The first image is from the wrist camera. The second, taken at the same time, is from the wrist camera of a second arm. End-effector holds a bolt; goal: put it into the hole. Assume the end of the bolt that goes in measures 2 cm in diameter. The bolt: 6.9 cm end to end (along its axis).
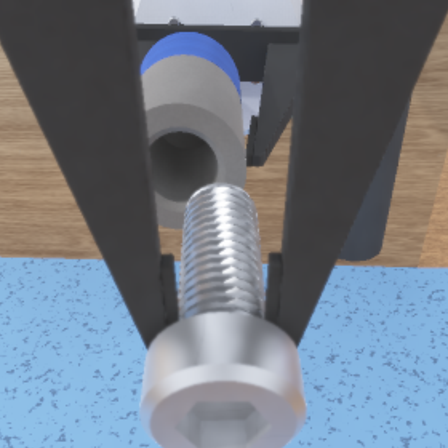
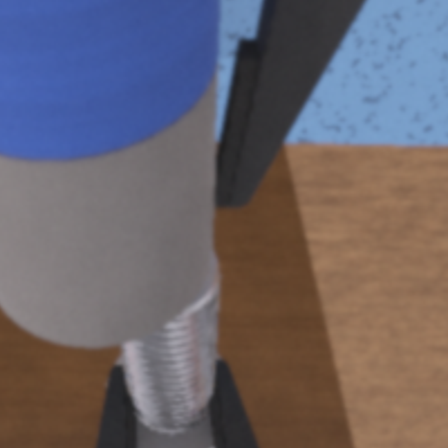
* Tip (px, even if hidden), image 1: [220, 214]
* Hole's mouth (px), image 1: [181, 172]
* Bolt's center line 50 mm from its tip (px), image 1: [222, 351]
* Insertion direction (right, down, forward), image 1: [-0.01, -0.72, 0.69]
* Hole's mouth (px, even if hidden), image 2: [97, 246]
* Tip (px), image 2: [164, 268]
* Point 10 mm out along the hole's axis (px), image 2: [102, 282]
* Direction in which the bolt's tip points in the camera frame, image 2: [-0.11, -0.63, -0.77]
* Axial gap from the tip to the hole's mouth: 14.2 mm
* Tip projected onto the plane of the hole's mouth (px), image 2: [162, 217]
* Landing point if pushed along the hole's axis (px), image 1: [220, 188]

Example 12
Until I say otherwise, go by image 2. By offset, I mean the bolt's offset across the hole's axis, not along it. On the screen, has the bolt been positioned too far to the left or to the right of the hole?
It has been positioned too far to the right.

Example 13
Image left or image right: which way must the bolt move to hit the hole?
Image left

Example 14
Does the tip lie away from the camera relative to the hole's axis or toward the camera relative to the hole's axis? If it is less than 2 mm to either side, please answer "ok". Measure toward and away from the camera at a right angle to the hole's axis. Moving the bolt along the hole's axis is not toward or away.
Away

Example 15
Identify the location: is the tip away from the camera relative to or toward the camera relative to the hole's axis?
Away

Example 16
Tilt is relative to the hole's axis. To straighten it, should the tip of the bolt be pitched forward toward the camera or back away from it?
The tip should be pitched back away from the camera.

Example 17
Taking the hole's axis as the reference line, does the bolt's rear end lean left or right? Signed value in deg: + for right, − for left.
0
